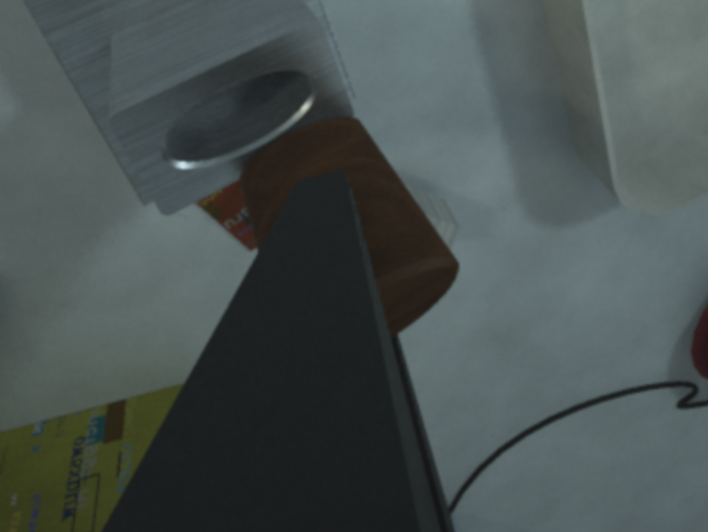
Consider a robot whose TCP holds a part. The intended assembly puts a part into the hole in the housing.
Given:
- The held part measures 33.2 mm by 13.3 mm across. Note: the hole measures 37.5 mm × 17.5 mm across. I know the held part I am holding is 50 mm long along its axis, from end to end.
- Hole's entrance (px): (241, 118)
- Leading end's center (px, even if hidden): (301, 150)
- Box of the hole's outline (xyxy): [164, 72, 313, 164]
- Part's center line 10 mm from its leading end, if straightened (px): (313, 177)
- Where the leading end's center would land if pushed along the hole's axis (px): (299, 146)
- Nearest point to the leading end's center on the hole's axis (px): (243, 122)
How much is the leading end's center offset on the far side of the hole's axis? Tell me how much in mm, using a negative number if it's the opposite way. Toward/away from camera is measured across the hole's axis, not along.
15
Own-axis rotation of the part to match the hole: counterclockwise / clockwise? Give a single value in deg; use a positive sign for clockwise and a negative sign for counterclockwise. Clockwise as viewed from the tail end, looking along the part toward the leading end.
-1
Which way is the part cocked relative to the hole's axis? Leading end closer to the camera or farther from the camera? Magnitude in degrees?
4° farther
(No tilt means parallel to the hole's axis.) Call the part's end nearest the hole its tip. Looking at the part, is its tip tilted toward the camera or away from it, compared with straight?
away
